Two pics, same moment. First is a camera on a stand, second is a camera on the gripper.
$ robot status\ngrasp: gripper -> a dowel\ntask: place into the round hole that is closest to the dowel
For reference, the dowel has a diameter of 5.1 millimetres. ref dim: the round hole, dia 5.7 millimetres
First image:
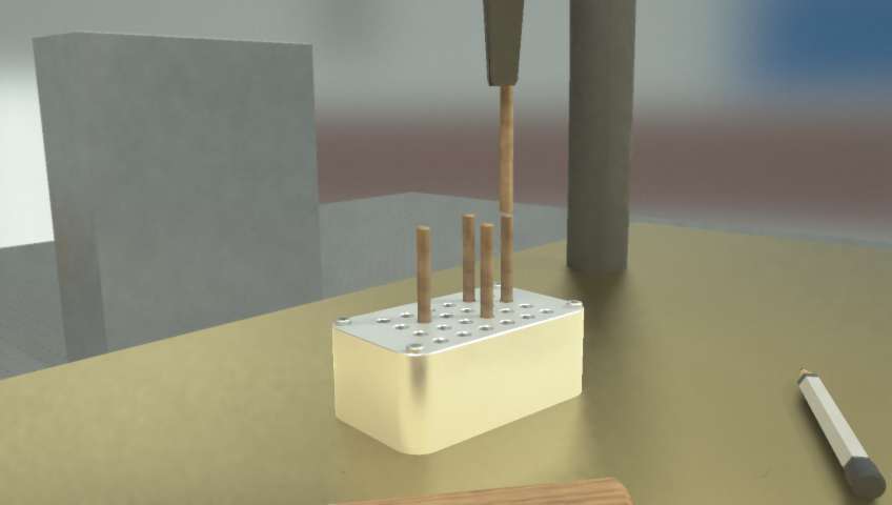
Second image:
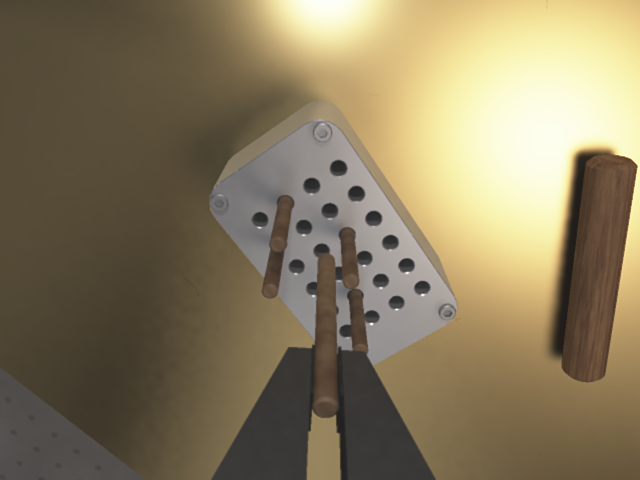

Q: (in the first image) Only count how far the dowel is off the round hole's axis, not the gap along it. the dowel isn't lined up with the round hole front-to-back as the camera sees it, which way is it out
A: back, away from the camera
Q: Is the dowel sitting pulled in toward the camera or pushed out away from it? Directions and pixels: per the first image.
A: Pushed out away from the camera, 1.1 mm.
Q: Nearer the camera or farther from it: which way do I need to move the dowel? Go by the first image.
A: Nearer the camera.
